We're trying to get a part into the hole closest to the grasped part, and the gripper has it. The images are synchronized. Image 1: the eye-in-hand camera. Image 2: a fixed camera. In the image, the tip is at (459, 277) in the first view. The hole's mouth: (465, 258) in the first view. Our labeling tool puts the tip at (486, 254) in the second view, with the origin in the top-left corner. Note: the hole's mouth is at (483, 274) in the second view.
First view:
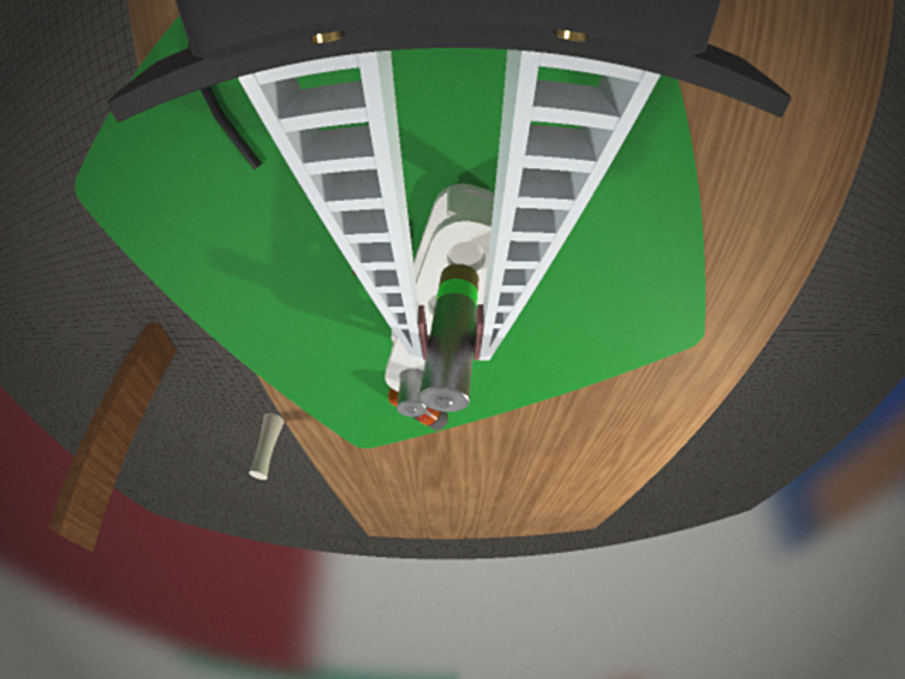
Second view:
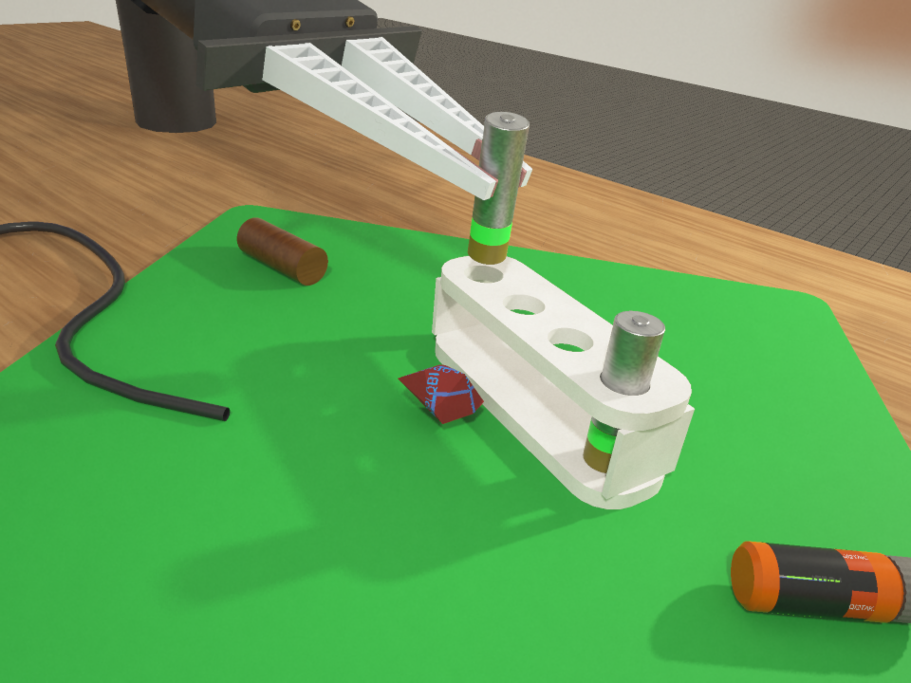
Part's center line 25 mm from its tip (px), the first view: (454, 317)
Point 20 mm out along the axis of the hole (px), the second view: (488, 235)
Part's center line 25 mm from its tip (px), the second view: (494, 206)
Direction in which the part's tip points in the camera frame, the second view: [-0.10, 0.76, 0.64]
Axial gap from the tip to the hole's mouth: 12.3 mm
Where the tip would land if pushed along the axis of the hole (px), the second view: (484, 277)
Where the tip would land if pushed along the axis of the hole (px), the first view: (459, 263)

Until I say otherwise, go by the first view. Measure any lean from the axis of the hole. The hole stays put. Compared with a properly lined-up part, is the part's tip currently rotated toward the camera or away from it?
The tip is rotated 6° toward the camera.

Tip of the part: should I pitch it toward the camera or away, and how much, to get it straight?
Away, 6°

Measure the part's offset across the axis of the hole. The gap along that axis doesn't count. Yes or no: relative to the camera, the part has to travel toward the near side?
Yes

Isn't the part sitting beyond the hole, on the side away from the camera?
Yes

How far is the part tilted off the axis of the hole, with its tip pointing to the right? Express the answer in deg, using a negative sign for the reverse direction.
+7

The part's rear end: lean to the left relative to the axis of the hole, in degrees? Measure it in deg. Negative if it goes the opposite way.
+7
